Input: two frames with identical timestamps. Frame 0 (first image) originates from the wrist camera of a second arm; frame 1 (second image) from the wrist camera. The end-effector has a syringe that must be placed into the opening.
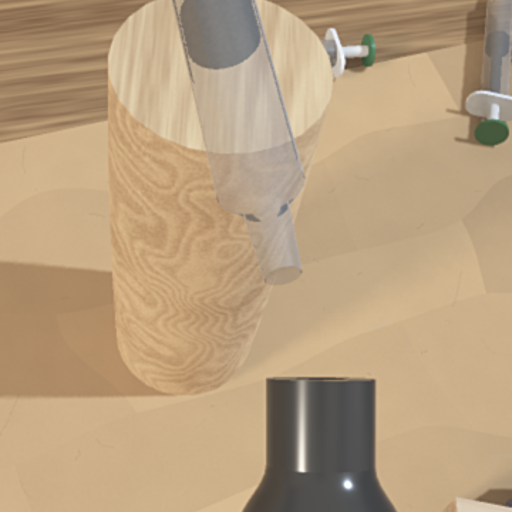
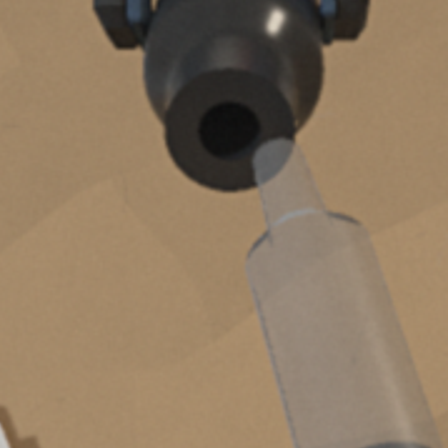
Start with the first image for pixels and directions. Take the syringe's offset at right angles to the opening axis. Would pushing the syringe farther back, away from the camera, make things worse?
No
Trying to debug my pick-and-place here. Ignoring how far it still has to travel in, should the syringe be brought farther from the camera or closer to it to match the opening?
Farther
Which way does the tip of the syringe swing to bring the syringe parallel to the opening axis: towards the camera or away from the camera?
Away
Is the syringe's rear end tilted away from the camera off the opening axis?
Yes
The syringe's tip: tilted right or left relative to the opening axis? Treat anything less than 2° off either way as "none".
Right
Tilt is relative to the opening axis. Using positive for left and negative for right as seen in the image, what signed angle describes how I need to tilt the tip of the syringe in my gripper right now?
13°
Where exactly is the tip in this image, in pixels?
(283, 276)
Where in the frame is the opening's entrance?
(320, 378)
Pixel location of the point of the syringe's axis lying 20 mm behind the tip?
(248, 140)
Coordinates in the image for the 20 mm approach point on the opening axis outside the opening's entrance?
(321, 214)
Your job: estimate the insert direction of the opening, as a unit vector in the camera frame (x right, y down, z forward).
[-0.01, 1.00, 0.00]
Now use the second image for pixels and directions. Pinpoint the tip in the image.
(277, 157)
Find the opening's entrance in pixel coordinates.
(229, 131)
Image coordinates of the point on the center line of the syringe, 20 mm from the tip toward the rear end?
(328, 321)
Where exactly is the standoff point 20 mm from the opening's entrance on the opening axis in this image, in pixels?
(224, 211)
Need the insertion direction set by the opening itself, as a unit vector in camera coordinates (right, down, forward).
[-0.01, -0.43, 0.90]
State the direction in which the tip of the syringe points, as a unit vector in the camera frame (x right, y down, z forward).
[-0.22, -0.74, 0.64]
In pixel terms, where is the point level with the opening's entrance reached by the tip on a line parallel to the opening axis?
(277, 111)
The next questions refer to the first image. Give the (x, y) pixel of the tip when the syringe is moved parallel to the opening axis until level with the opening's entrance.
(282, 378)
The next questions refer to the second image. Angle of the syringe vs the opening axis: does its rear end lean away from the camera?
Yes
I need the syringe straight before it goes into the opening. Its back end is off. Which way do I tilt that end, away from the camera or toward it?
Toward the camera.
